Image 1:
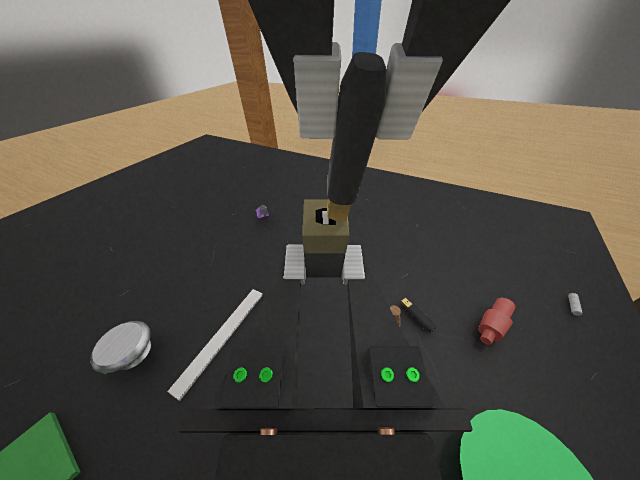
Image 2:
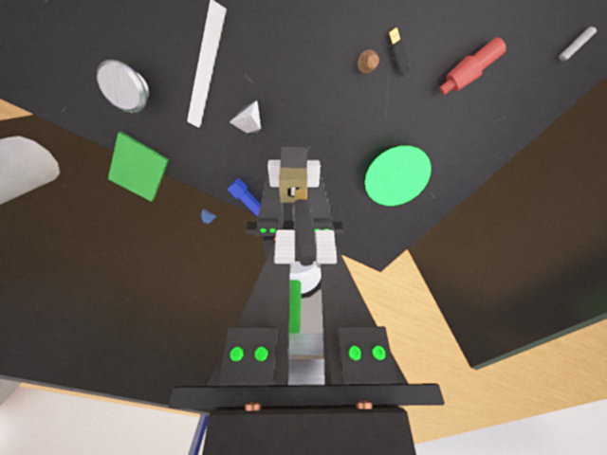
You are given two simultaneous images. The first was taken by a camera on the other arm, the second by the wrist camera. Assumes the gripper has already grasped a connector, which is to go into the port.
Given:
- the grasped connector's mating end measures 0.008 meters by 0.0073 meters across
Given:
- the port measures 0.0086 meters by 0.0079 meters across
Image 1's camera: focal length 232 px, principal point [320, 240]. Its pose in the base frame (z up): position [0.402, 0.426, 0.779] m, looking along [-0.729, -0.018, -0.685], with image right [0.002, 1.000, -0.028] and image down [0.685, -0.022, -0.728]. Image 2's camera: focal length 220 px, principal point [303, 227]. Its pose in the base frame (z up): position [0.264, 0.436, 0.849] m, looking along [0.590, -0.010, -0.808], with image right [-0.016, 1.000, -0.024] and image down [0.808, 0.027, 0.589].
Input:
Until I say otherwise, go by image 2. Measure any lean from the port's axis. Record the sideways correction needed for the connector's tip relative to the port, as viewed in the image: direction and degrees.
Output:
Right, 4°
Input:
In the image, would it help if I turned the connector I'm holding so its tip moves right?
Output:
Yes
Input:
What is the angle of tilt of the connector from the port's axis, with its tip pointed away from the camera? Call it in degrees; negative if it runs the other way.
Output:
0
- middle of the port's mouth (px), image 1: [325, 216]
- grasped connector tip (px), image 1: [336, 212]
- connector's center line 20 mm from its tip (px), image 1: [345, 172]
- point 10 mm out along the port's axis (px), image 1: [326, 198]
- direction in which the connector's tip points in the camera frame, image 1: [-0.08, 0.54, 0.83]
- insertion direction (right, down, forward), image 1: [-0.01, 0.54, 0.84]
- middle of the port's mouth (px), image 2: [293, 192]
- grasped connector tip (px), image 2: [299, 193]
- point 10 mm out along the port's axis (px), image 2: [293, 203]
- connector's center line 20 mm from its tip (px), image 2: [302, 216]
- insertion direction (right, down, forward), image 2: [-0.01, -0.76, 0.64]
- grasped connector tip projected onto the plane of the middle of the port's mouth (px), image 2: [299, 192]
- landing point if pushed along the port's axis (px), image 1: [336, 215]
